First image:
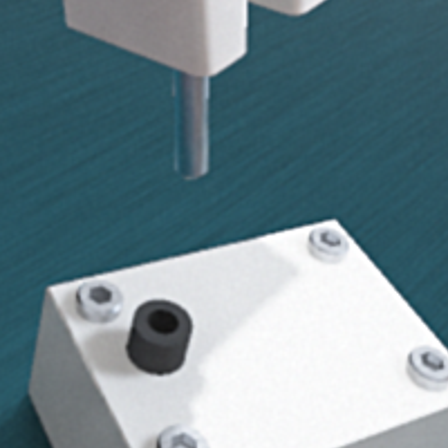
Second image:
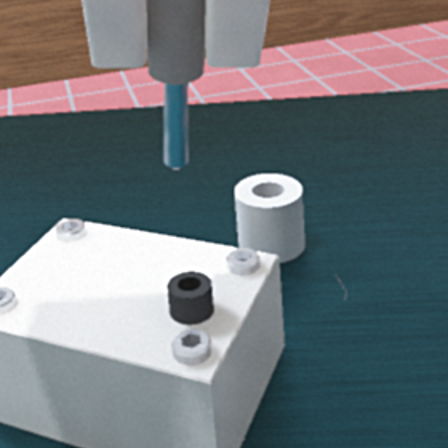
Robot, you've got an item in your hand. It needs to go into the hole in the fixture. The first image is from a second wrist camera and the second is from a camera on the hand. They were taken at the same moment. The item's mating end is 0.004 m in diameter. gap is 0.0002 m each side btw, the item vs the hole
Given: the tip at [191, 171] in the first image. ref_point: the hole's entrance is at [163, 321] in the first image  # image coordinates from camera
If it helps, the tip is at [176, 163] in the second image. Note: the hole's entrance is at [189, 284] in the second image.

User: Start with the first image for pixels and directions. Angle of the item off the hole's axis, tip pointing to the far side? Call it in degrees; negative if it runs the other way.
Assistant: -1

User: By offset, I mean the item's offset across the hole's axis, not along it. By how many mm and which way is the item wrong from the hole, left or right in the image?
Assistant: 1 mm left
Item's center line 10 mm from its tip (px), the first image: [190, 101]
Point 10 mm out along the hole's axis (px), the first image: [176, 264]
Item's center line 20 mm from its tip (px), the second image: [176, 59]
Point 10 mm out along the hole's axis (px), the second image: [184, 233]
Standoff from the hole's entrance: 24 mm
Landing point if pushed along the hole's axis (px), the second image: [187, 288]
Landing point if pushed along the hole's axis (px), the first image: [157, 315]
